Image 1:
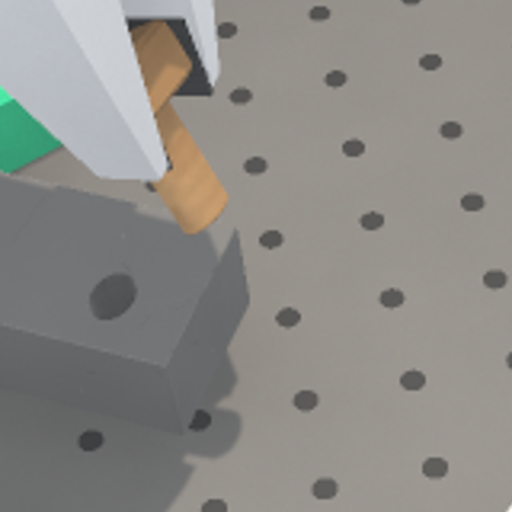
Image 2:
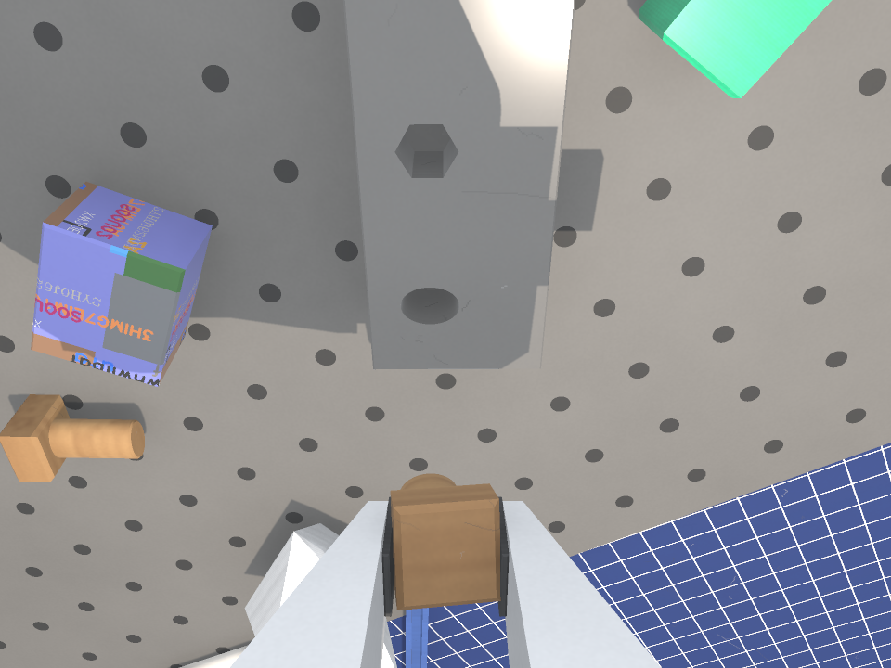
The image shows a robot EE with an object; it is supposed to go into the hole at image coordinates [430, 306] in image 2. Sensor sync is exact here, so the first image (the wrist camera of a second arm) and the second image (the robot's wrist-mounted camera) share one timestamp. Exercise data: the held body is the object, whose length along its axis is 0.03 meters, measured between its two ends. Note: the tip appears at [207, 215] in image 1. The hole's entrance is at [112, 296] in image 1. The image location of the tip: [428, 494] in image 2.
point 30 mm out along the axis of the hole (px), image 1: [76, 173]
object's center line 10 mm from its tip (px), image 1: [174, 164]
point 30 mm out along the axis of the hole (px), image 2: [426, 405]
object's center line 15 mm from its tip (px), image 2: [437, 522]
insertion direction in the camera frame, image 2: [0.00, -0.57, 0.82]
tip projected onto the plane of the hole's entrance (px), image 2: [431, 398]
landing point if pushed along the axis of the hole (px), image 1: [229, 326]

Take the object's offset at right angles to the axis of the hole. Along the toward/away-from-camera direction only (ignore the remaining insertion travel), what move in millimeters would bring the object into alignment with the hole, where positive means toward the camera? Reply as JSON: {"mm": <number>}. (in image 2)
{"mm": 24.1}

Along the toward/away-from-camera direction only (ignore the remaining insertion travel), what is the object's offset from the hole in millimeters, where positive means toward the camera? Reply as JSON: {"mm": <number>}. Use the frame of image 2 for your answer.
{"mm": -24.1}

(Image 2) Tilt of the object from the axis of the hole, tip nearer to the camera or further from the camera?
further

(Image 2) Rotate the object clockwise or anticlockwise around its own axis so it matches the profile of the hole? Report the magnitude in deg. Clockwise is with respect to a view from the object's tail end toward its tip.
0°

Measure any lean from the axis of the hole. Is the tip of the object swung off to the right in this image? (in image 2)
No.

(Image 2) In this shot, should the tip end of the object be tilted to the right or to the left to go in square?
It should be tilted to the right.
